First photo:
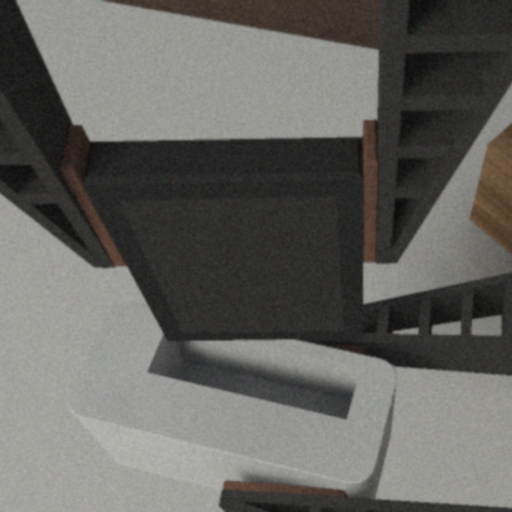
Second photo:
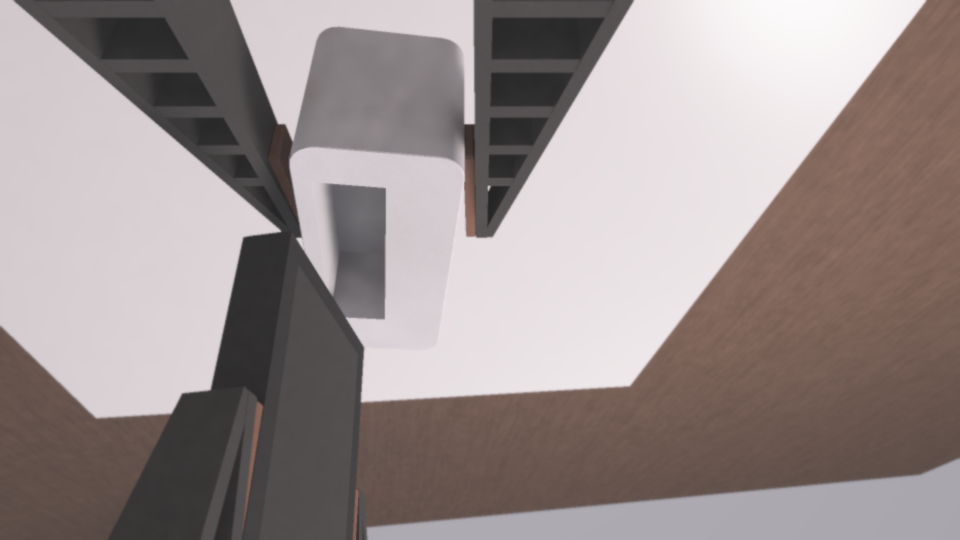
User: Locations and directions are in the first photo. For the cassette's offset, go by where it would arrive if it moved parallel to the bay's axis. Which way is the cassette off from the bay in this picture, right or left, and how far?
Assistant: Right, 5 mm

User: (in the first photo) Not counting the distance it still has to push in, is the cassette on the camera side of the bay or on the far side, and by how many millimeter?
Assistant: On the far side, 5 mm.

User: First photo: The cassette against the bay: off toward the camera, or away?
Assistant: away

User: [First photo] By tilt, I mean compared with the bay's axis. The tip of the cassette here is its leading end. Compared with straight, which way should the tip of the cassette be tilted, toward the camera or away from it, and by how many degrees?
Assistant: Toward the camera, 2°

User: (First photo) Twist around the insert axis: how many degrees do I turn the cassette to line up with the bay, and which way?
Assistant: 15°, clockwise
